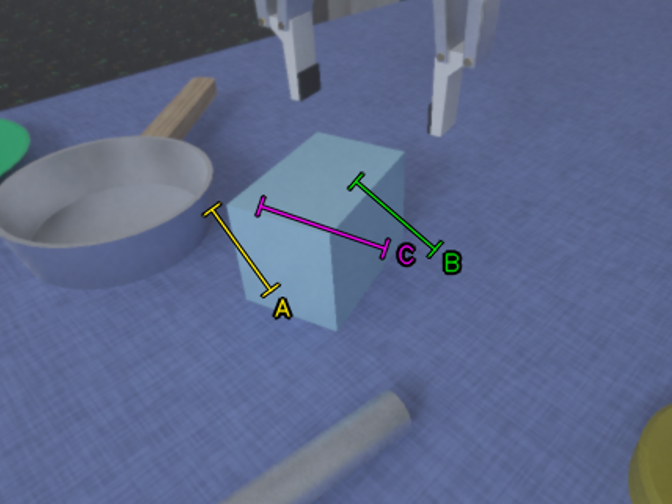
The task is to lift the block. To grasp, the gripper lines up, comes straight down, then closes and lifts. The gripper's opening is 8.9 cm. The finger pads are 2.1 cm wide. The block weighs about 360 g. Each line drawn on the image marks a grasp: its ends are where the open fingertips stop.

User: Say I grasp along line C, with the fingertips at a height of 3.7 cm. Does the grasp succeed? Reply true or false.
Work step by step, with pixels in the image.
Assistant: Open fingertips: (260, 206) and (385, 248)
Way in: clear.
The fingers overlap it by 3.1 cm from their tips.
Width at the pads: 6.2 cm
Once gripped, the pads press on it head-on.
Weight: about 360 g
Center of mass: (326, 224), 0.7 cm horizontally from the middle of where it's gripped
The pads can hold that.
Answer: true
